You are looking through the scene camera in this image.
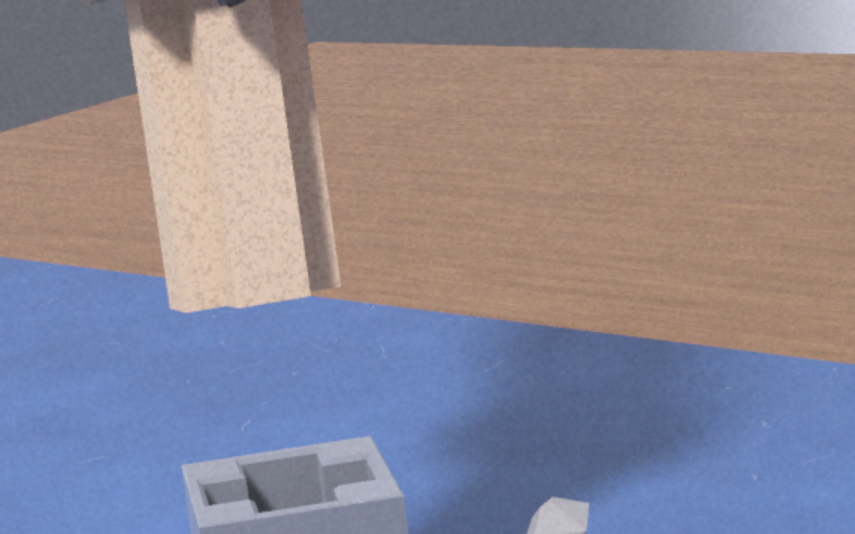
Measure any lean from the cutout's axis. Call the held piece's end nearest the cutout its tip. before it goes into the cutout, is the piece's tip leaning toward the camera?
yes
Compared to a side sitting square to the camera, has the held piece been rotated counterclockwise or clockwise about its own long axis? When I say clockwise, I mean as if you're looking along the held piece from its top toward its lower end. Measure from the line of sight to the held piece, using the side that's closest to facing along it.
counterclockwise
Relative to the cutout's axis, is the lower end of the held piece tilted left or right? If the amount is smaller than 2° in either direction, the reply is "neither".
neither
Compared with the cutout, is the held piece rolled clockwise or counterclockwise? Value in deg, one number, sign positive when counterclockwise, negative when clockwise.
8
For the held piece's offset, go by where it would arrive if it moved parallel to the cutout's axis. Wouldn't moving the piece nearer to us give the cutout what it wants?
Yes
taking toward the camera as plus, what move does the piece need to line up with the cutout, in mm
+31.5 mm
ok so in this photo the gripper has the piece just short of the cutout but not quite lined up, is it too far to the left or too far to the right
too far to the left
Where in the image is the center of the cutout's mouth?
(288, 478)
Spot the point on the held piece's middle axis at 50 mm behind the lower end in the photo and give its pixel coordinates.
(218, 44)
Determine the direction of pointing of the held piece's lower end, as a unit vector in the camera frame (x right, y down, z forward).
[0.15, 0.98, 0.14]
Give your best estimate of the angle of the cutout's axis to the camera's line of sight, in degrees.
72°
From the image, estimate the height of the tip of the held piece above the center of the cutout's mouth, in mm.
27.8 mm
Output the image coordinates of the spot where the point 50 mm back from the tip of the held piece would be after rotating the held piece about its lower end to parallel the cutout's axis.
(222, 46)
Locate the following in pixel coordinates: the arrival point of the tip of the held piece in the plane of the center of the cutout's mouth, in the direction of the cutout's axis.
(272, 431)
